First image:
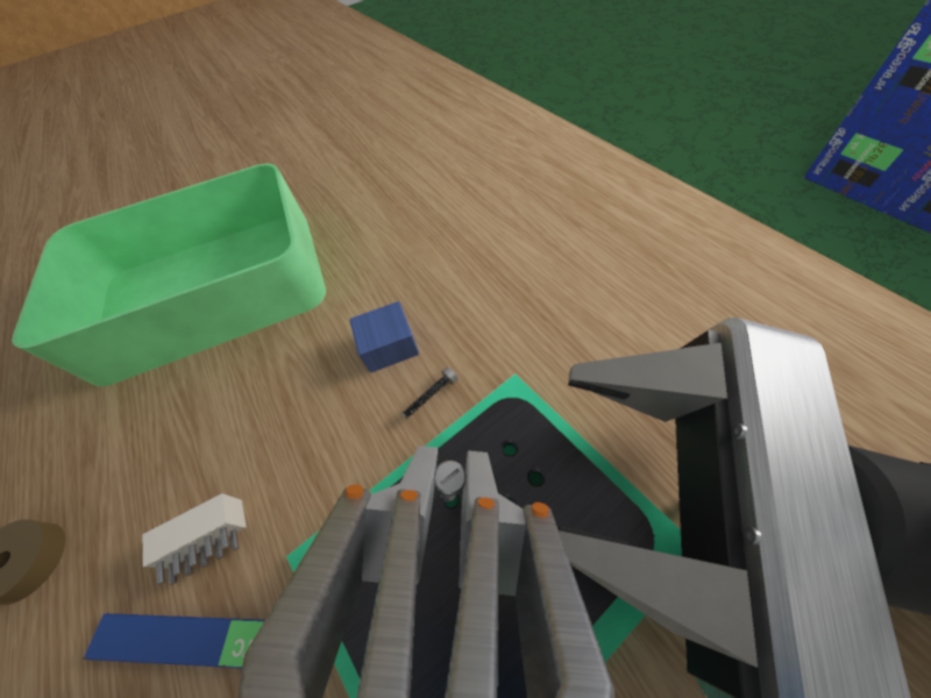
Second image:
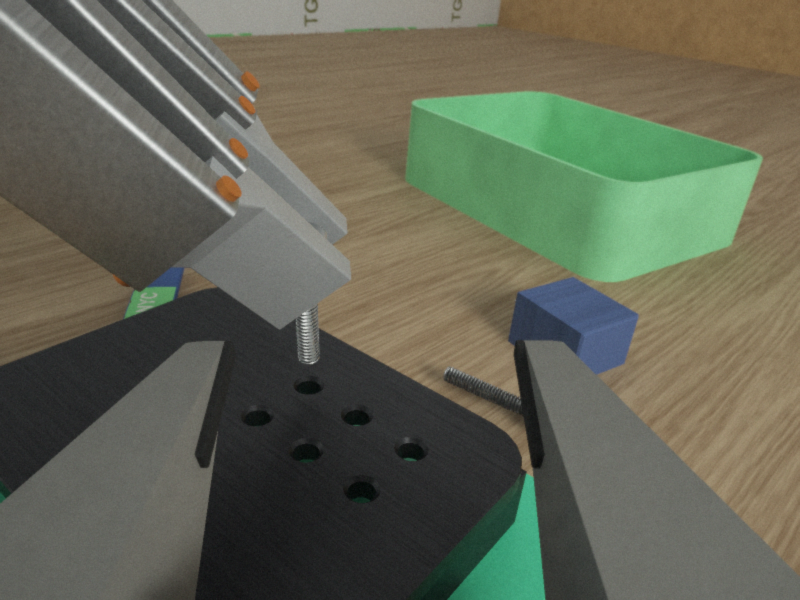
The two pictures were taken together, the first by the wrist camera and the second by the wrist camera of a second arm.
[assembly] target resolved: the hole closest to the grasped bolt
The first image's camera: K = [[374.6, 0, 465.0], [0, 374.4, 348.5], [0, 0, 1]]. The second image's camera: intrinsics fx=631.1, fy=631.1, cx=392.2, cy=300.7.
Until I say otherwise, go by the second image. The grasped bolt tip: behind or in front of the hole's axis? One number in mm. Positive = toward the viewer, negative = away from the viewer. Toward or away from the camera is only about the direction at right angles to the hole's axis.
+0.1
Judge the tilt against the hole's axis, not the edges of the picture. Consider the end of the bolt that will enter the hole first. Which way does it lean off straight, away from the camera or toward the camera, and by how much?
Away from the camera, 9°
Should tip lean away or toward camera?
toward
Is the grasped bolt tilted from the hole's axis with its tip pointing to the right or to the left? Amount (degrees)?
2° right
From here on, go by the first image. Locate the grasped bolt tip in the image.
x=448, y=494
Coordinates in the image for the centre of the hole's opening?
x=450, y=499
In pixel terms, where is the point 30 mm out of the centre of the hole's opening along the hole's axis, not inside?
x=440, y=483
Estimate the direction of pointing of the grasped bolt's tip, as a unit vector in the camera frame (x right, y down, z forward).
[-0.06, 0.49, 0.87]
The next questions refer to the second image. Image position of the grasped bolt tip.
x=308, y=357
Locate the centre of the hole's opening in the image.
x=308, y=385
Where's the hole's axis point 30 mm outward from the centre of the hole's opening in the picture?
x=309, y=291
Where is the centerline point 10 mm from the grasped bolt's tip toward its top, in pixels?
x=307, y=330
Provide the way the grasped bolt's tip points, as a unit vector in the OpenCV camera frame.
[-0.05, 0.78, 0.63]
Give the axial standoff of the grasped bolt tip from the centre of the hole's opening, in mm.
9.5
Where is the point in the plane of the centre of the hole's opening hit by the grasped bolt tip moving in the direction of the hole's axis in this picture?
x=308, y=385
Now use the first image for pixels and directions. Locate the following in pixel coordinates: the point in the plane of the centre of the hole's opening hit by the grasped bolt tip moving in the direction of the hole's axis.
x=451, y=499
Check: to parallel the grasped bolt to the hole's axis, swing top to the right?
No
